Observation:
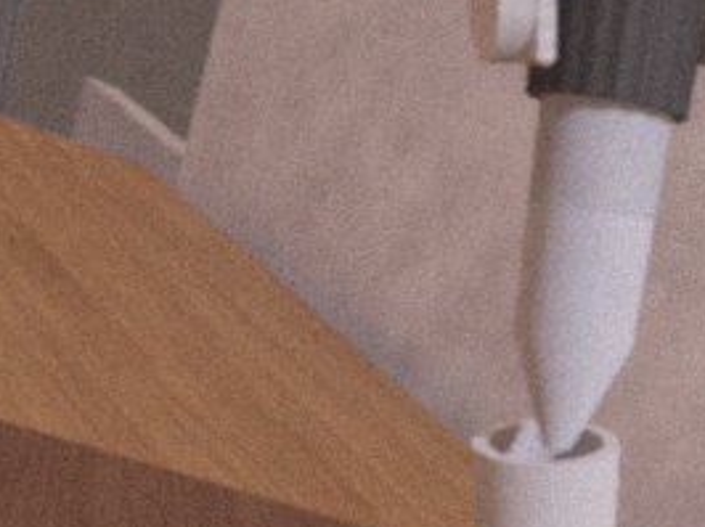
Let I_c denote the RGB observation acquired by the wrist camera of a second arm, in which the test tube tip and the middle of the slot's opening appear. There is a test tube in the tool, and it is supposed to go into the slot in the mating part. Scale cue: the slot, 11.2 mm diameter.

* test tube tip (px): (555, 447)
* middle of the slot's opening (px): (545, 441)
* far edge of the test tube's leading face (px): (555, 444)
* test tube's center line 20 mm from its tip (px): (592, 204)
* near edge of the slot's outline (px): (545, 460)
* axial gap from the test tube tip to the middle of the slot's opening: 1 mm
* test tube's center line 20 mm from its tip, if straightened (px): (560, 203)
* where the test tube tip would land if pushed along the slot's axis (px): (555, 454)

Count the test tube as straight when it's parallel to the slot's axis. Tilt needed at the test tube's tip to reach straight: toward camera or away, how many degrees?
Away, 8°

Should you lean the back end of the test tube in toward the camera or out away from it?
toward

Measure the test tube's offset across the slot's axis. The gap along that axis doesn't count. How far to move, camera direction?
4 mm away from the camera.

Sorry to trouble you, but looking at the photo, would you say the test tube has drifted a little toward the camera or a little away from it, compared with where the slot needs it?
toward

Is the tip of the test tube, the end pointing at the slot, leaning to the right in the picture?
No
